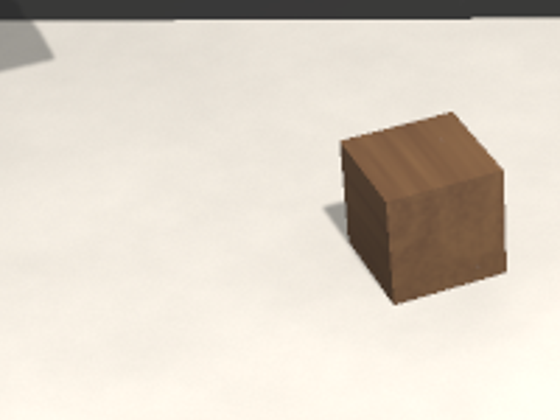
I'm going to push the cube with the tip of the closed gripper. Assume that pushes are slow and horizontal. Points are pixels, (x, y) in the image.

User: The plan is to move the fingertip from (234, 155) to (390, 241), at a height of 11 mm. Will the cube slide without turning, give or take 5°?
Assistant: No
